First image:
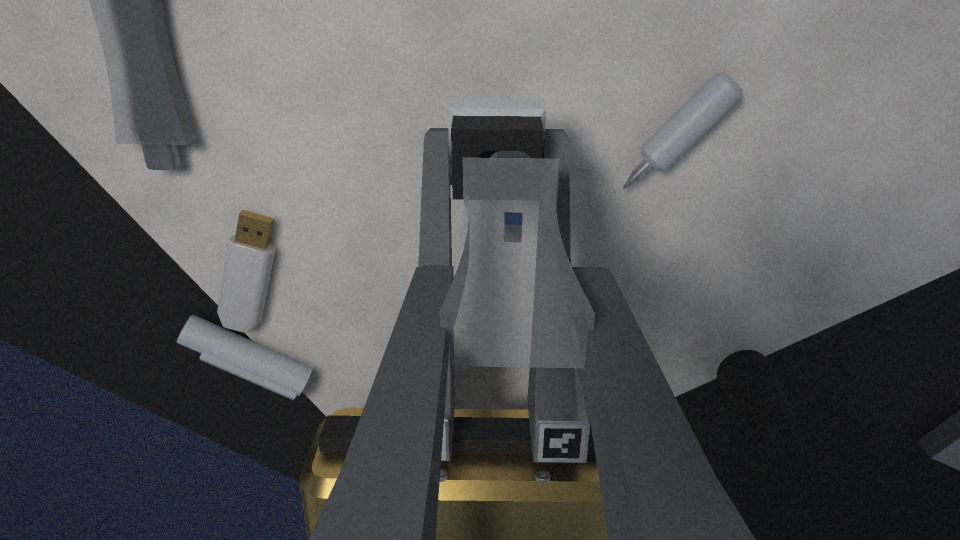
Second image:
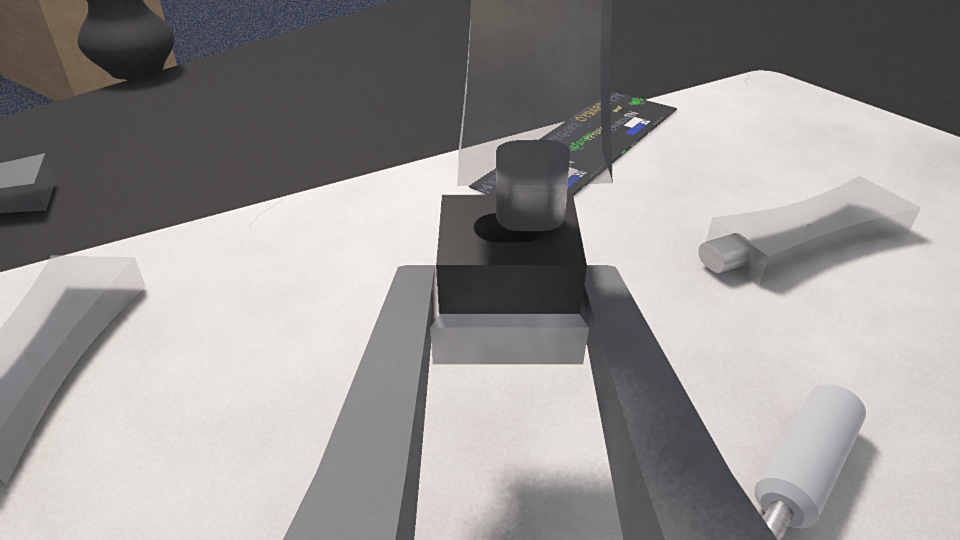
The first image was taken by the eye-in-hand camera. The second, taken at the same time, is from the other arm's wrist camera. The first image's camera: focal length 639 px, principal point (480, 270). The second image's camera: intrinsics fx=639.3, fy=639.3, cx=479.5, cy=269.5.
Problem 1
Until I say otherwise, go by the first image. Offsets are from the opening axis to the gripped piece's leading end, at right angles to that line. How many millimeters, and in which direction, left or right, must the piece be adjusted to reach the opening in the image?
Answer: 3.7 mm, left
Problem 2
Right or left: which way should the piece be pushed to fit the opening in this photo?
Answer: It should be pushed to the left.
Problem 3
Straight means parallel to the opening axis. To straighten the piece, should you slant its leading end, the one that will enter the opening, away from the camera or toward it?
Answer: toward
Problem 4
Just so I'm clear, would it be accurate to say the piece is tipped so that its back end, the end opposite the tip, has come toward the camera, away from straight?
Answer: Yes
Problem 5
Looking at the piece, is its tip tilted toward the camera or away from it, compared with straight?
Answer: away
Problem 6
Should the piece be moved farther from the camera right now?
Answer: Yes
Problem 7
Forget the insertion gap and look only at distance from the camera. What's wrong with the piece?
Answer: Too close to the camera.
